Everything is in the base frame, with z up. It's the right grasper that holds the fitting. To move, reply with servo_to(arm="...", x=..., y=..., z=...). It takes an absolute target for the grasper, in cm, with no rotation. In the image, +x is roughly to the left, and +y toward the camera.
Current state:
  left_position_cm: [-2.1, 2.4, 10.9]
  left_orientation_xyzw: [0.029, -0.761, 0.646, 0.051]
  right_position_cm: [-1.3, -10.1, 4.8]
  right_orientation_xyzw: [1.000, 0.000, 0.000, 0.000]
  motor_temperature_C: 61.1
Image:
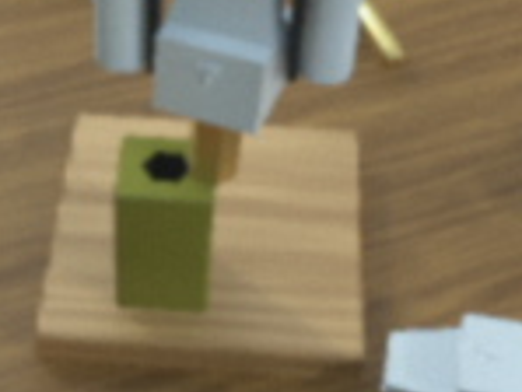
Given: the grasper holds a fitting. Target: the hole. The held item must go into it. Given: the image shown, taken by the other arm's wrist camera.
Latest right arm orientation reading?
[1.000, 0.000, 0.000, 0.000]
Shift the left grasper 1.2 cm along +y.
servo_to(arm="left", x=-2.1, y=3.6, z=10.9)
